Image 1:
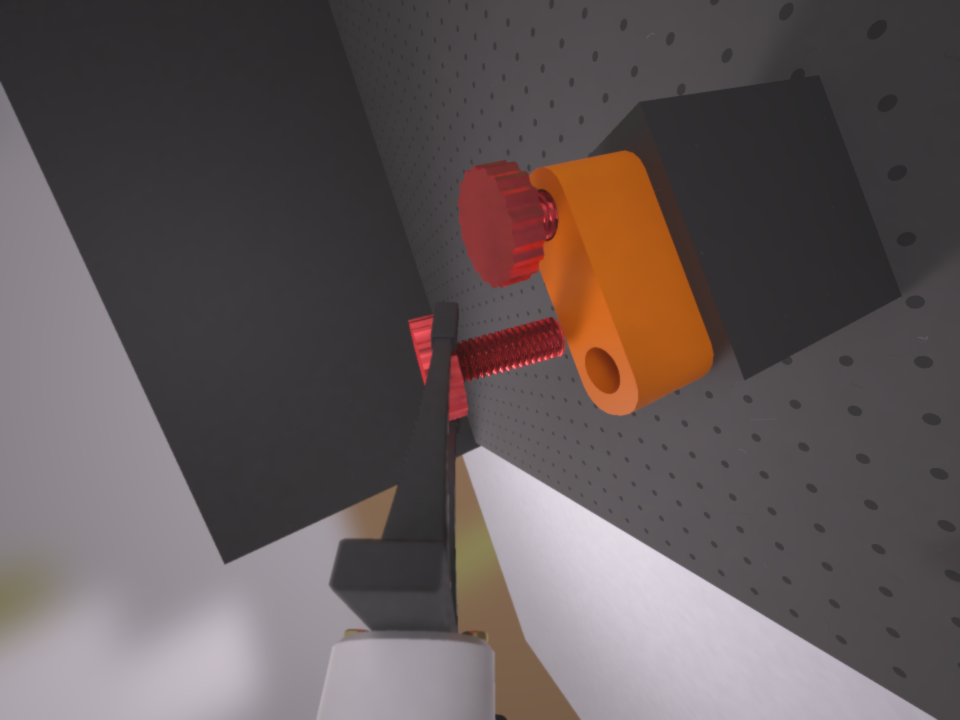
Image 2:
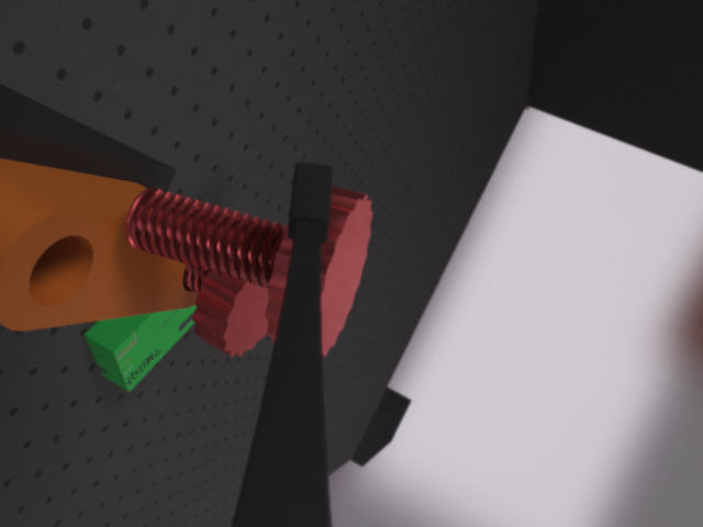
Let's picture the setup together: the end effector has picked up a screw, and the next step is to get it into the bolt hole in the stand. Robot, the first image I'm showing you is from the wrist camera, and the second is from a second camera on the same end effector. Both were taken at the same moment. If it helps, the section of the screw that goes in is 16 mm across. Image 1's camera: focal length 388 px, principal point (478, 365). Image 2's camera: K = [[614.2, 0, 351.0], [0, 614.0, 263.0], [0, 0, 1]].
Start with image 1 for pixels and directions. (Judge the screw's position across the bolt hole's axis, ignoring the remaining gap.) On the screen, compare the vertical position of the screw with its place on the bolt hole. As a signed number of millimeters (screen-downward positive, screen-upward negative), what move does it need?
+17.9 mm
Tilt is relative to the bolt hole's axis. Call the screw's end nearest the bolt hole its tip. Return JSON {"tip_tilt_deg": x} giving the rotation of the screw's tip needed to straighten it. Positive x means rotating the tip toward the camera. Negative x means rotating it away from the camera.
{"tip_tilt_deg": -9}
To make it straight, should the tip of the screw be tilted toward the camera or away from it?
The tip should be tilted 9° away from the camera.
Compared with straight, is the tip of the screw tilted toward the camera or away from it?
The tip is tilted 9° toward the camera.
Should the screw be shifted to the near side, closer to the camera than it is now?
Yes
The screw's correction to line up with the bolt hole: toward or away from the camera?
Toward
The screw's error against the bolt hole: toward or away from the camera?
Away
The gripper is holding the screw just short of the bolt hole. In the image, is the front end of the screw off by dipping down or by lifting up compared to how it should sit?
down
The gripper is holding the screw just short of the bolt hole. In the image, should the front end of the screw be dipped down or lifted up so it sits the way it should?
up
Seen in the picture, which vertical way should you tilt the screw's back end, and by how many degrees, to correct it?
Down, 6°
